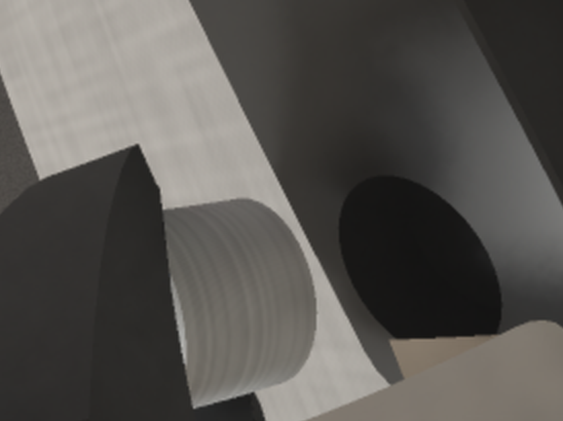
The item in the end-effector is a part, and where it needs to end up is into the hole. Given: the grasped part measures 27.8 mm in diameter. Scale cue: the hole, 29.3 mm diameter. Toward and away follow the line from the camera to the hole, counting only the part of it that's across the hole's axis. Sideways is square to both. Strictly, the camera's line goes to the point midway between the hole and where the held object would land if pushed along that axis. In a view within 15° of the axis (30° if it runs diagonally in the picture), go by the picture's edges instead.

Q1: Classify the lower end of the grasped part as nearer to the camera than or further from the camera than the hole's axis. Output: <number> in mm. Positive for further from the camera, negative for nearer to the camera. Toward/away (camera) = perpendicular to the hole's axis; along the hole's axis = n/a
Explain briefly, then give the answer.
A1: Leading end at [252, 292], hole at [414, 271]
Gap along the axis ≈ 13.9 mm
Pushed straight in, it lands at [324, 251]
Its miss has a component of 63.4 px further from the camera
Scale that way ≈ 4.07 px/mm
Offset = 63.4 / 4.07 = 15.6 mm
Final answer: 15.6
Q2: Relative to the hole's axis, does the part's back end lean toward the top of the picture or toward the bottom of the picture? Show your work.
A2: Leading end at [252, 292]
10 mm back along its center line: [191, 305]
If it were straight, that would be at [194, 323]
The difference has a component of 16.7 px toward the top of the picture
At about 7.19 px/mm, that's 16.7 / 7.19 = 2.3 mm
Its back end leans asin(2.3 / 10) = 13° that way, so its leading end points toward the bottom of the picture
Final answer: up
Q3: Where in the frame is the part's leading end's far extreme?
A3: [205, 318]
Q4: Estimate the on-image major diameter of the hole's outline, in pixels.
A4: 209 px
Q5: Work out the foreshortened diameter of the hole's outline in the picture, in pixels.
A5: 132 px
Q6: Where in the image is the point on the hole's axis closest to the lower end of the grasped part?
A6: [340, 321]
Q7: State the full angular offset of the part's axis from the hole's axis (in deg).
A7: 16 degrees
